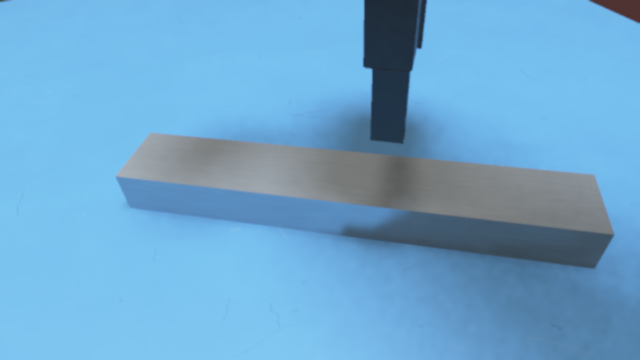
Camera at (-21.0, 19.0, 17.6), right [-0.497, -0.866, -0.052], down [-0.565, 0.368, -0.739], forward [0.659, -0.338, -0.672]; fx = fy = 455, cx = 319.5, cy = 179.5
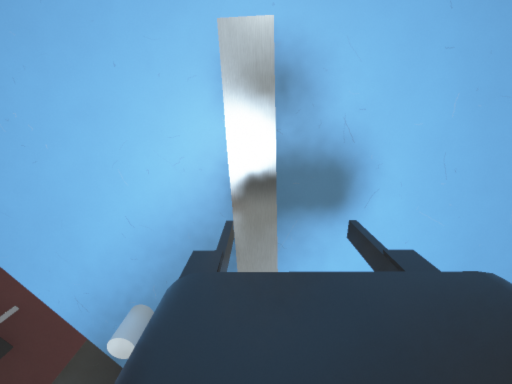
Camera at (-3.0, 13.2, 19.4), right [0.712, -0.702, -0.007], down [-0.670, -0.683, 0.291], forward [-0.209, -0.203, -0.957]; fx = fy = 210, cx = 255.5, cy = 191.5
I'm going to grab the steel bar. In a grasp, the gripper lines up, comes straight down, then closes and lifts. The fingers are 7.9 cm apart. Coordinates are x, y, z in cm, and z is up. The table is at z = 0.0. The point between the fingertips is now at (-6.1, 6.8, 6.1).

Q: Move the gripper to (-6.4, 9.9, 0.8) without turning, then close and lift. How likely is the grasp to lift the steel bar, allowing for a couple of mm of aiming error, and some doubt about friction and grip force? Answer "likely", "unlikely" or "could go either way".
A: could go either way

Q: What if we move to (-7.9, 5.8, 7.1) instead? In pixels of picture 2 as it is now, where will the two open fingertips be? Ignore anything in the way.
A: (224, 261) and (340, 261)

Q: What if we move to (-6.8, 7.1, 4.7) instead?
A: (226, 223) and (329, 222)
